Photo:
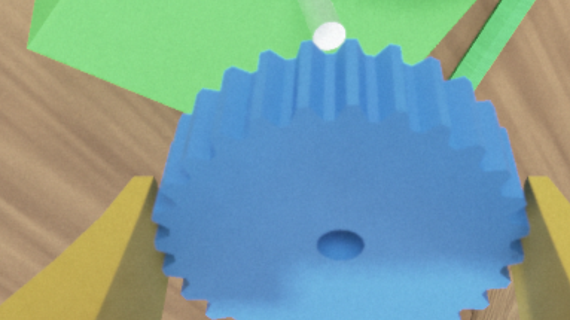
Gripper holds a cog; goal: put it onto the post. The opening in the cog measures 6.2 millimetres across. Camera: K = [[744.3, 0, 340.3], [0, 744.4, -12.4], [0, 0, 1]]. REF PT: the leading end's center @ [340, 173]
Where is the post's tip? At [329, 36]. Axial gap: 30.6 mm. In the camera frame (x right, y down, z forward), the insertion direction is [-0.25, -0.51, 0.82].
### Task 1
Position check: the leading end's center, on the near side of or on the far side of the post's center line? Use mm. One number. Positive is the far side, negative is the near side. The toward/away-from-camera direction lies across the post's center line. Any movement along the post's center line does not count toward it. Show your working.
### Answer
Leading end at [340, 173], post at [329, 36]
Gap along the axis ≈ 30.6 mm
Pushed straight on, it lands at [296, 49]
Its miss has a component of 1.0 px to the far side
Scale that way ≈ 4.5 px/mm
Offset = 1.0 / 4.5 = 0.2 mm
Answer: +0.2
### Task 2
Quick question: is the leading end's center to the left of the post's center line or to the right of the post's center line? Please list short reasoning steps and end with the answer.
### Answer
Leading end at [340, 173], post at [329, 36]
Gap along the axis ≈ 30.6 mm
Pushed straight on, it lands at [296, 49]
Its miss has a component of 35.2 px left
Scale that way ≈ 5.68 px/mm
Offset = 35.2 / 5.68 = 6.2 mm
Answer: left
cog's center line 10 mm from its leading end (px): [340, 231]
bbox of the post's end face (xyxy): [313, 22, 345, 49]
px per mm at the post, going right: 5.7
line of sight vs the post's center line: 38°
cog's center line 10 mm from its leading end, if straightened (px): [359, 228]
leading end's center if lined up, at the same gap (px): [380, 156]
